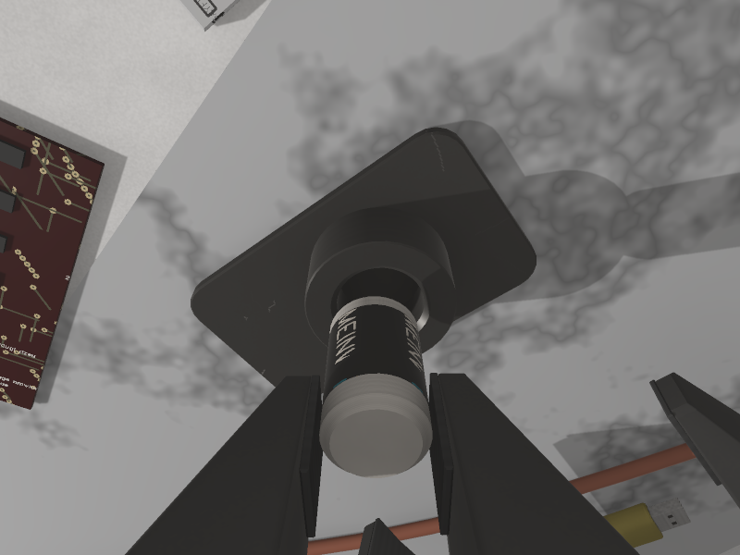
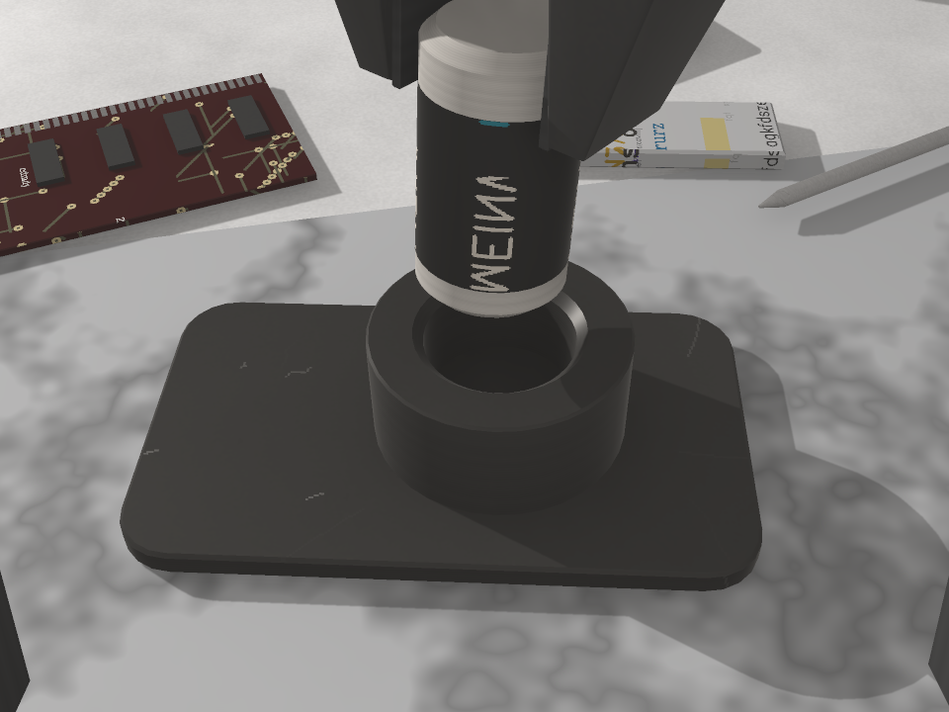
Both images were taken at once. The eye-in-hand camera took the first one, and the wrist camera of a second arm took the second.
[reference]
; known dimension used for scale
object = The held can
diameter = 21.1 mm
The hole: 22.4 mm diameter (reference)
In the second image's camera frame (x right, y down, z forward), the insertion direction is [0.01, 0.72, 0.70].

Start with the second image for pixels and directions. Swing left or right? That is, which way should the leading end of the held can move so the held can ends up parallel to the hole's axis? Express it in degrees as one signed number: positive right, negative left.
3.3

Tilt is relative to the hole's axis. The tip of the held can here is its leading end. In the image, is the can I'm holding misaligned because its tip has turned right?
No

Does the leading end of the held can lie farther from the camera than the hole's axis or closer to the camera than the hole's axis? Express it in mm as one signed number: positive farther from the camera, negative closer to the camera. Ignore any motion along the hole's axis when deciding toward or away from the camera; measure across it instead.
1.1

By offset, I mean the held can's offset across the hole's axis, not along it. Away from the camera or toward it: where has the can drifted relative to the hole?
Away from it

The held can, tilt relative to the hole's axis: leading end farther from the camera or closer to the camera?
Closer
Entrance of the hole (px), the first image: (380, 308)
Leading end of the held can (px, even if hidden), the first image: (374, 329)
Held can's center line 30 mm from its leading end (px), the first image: (375, 415)
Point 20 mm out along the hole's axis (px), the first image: (382, 361)
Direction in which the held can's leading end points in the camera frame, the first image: [-0.01, -0.48, 0.88]
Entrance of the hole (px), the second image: (499, 330)
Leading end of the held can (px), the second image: (490, 279)
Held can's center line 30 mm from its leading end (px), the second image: (503, 83)
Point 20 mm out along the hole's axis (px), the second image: (500, 219)
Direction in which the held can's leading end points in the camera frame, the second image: [-0.05, 0.76, 0.64]
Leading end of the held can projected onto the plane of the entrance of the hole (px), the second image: (490, 325)
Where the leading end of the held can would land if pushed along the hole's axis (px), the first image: (373, 308)

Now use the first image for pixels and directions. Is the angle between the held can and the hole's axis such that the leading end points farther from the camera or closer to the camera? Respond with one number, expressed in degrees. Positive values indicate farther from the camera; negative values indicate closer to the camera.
5.2
